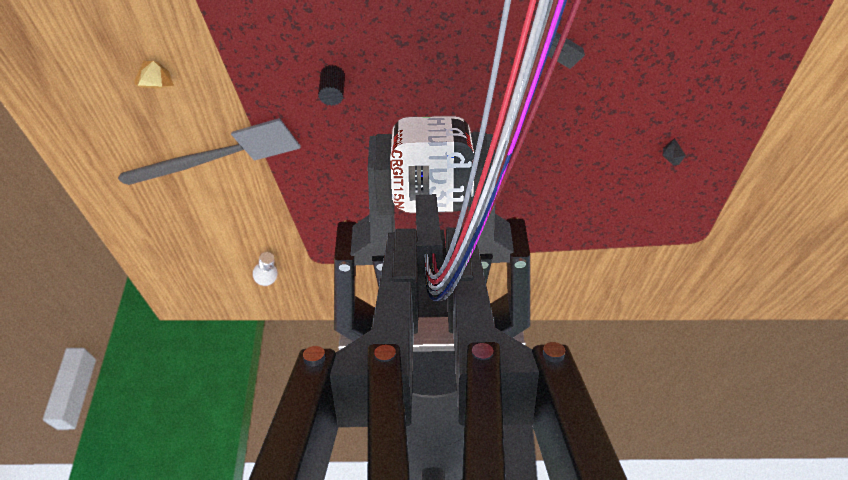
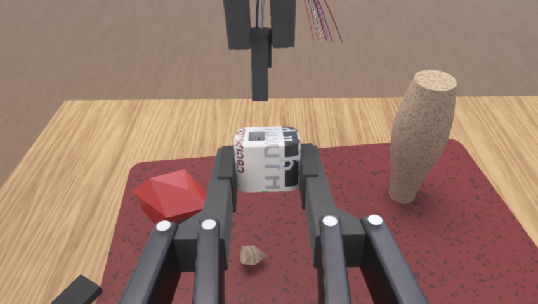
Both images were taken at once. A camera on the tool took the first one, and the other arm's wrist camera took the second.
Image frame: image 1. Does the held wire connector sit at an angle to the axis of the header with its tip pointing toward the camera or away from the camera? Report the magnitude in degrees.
1° toward
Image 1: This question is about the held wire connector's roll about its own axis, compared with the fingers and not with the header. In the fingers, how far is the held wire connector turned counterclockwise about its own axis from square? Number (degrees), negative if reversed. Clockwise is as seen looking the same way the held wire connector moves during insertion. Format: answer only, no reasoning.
0
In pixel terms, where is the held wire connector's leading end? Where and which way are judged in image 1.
(426, 211)
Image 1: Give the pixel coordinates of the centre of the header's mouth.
(419, 183)
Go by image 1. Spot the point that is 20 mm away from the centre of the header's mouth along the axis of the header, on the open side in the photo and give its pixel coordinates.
(419, 215)
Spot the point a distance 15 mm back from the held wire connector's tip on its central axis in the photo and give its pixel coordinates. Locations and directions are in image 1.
(428, 239)
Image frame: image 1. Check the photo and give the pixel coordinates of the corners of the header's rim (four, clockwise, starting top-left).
(408, 165), (429, 165), (429, 200), (409, 200)
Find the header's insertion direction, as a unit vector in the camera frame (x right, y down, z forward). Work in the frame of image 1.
[-0.01, -0.57, 0.82]
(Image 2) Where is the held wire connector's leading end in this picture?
(260, 97)
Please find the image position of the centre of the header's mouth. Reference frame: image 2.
(256, 136)
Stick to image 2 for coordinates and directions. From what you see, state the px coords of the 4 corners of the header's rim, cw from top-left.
(248, 131), (264, 131), (264, 140), (247, 141)
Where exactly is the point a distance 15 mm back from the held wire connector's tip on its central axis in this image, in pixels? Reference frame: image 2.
(259, 60)
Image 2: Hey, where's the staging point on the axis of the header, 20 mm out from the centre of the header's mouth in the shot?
(254, 89)
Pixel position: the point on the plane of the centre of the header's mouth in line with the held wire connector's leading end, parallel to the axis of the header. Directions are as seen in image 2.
(261, 136)
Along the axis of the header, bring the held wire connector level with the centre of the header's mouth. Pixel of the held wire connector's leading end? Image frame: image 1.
(425, 184)
